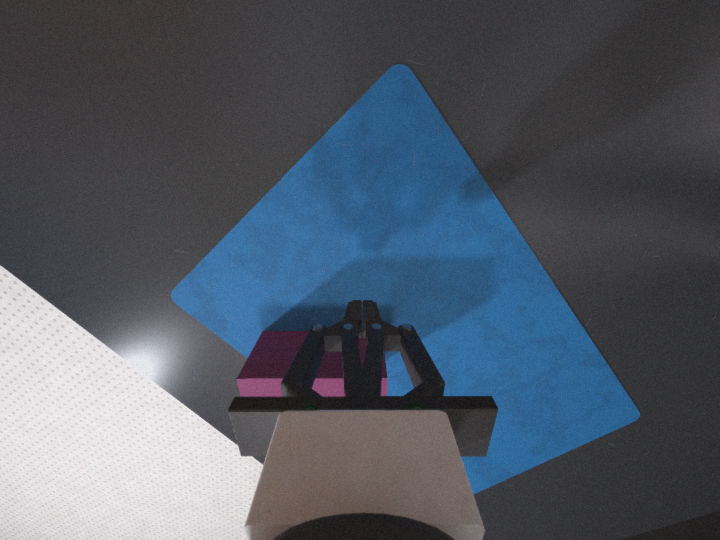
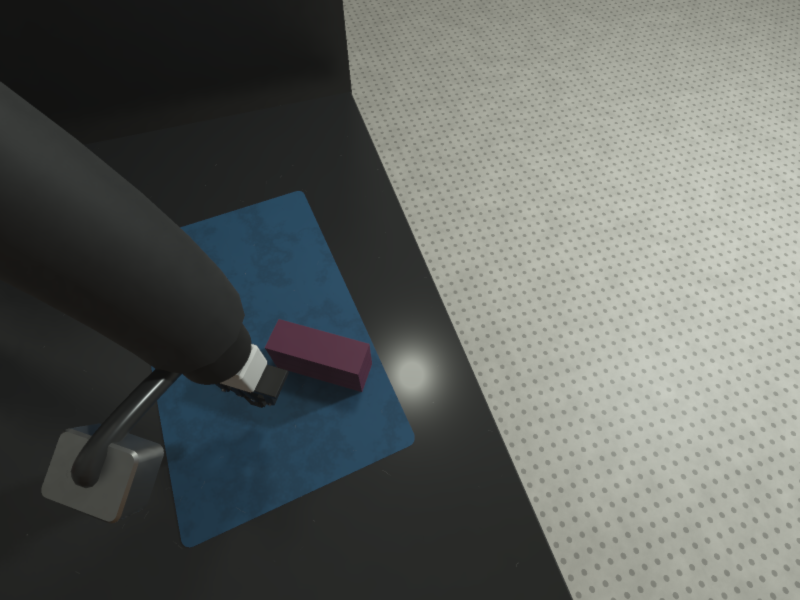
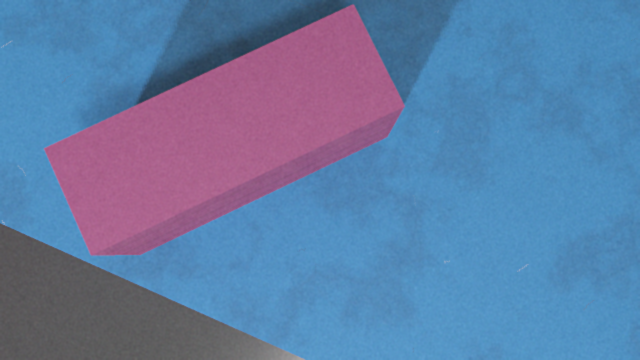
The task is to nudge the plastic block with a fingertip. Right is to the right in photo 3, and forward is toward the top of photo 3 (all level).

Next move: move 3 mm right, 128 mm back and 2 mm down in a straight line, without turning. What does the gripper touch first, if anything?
The plastic block
